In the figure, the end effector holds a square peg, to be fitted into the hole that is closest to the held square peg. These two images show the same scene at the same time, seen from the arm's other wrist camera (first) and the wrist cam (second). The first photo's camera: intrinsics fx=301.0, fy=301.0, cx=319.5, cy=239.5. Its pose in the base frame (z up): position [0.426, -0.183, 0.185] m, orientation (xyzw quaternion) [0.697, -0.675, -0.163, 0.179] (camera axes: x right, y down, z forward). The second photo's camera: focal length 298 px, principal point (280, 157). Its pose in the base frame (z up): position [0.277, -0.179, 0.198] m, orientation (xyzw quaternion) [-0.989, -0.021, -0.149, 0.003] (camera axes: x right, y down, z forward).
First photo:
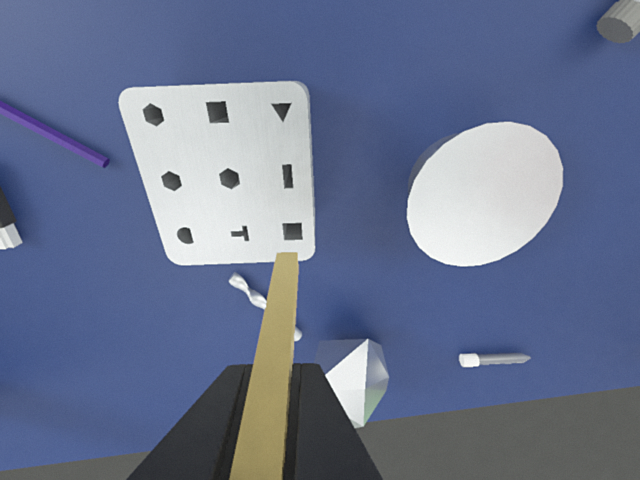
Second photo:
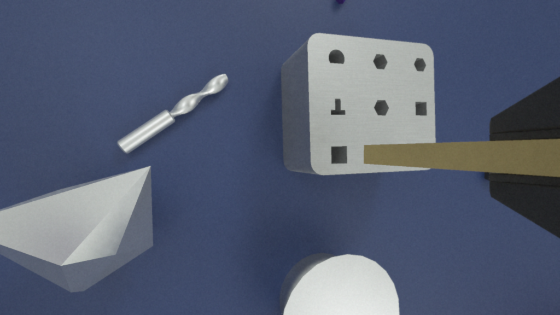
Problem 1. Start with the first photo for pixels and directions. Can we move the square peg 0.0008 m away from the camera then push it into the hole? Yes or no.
No. Tilt the square peg's tail end 3 degrees away from the camera, pivoting on its tip. Then make that move, and push it straight in.
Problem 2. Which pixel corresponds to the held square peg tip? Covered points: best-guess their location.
(287, 261)
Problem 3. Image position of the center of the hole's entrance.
(292, 231)
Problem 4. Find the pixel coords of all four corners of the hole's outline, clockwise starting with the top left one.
(282, 223), (301, 222), (303, 239), (283, 240)
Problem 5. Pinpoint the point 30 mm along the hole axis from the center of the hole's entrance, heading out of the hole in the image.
(287, 263)
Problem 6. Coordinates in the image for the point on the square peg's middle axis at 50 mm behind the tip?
(276, 352)
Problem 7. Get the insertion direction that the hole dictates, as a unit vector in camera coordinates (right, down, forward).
[-0.01, -0.47, 0.88]
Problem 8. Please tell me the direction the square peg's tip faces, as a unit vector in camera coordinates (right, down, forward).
[-0.03, -0.42, 0.90]
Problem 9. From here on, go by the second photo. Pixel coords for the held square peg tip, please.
(371, 154)
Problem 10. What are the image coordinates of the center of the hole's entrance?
(339, 155)
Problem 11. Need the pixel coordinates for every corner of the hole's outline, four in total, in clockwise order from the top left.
(331, 146), (346, 146), (347, 163), (331, 164)
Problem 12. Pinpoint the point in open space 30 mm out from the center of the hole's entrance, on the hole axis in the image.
(370, 154)
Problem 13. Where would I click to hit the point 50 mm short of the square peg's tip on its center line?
(473, 156)
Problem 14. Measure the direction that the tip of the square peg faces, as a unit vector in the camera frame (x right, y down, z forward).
[-0.34, -0.02, 0.94]
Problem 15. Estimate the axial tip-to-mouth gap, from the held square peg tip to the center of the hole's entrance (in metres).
0.0295 m
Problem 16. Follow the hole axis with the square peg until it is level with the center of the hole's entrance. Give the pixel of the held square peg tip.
(340, 154)
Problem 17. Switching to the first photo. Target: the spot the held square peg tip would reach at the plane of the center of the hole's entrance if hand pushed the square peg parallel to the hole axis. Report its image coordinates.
(292, 230)
